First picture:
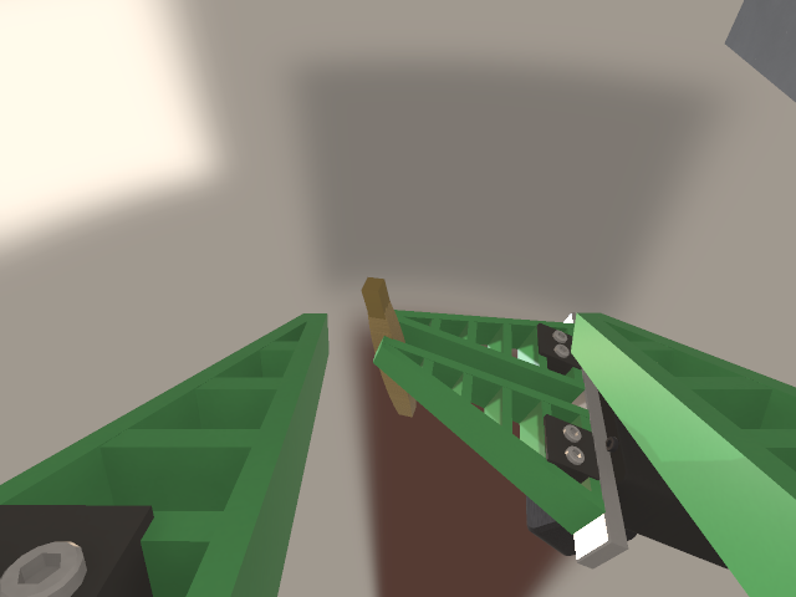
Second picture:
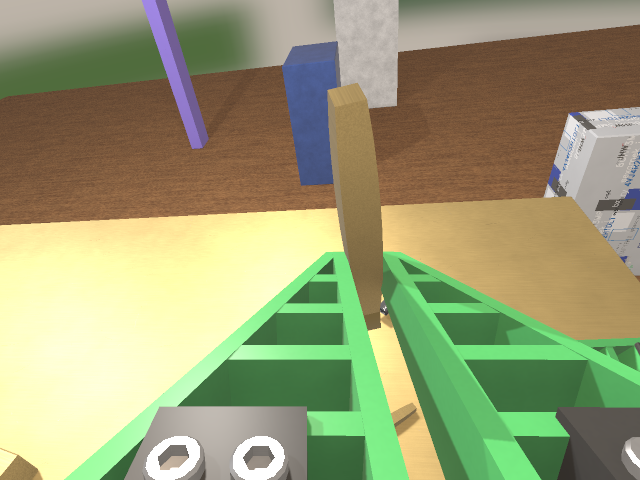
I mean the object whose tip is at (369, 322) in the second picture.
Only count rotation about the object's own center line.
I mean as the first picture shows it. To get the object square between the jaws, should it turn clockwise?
no
